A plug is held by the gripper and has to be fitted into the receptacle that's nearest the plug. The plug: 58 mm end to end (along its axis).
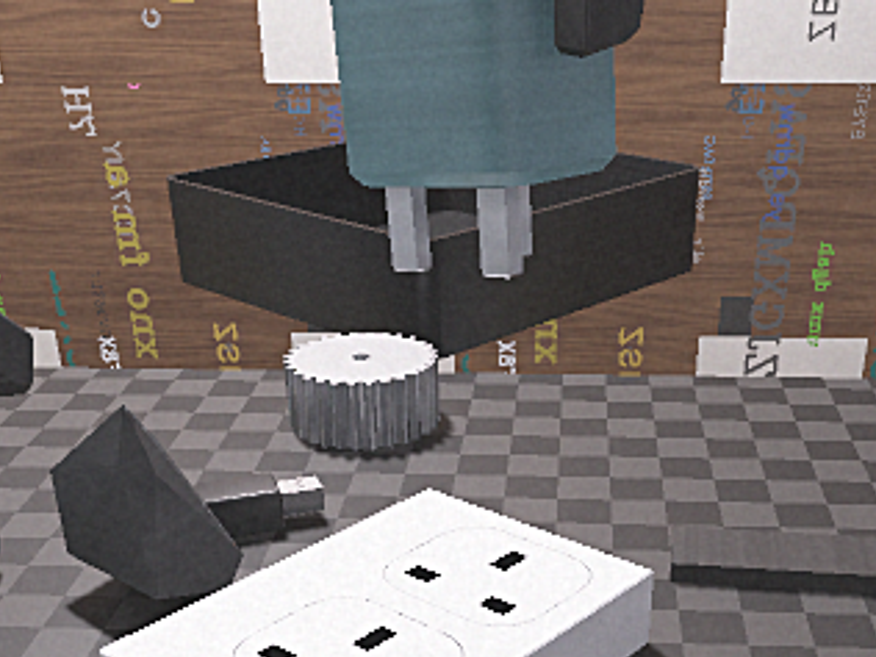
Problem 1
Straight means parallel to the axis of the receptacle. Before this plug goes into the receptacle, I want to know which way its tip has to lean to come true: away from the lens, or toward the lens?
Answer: Away from the lens

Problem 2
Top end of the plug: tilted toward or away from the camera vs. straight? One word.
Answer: away

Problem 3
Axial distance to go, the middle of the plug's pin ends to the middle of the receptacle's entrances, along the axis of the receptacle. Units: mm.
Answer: 69 mm

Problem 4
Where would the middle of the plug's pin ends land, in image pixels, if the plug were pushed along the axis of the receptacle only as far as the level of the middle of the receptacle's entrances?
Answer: (491, 579)

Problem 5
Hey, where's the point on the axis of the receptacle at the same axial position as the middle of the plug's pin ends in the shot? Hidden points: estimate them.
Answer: (483, 260)

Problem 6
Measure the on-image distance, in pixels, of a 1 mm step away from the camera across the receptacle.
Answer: 2.2

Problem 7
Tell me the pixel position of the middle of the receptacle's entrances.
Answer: (487, 573)

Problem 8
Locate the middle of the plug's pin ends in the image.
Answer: (488, 264)
